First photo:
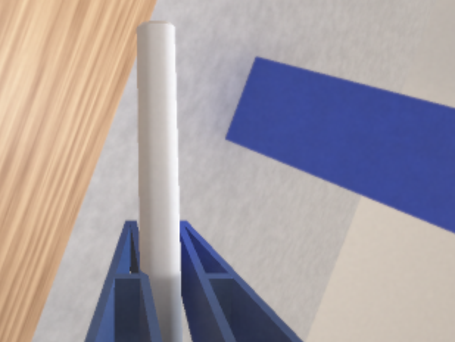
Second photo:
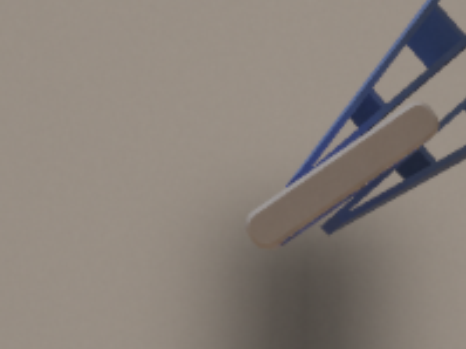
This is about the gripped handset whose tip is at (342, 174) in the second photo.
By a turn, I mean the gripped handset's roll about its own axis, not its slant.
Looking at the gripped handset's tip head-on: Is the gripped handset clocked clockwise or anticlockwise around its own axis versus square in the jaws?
Clockwise
